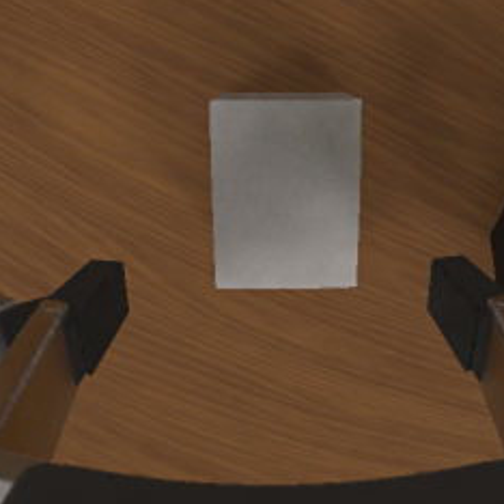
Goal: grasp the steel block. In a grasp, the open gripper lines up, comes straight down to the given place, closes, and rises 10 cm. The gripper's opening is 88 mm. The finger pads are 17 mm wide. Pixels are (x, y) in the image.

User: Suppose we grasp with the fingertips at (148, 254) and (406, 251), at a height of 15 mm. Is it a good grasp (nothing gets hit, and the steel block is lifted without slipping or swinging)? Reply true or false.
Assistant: true
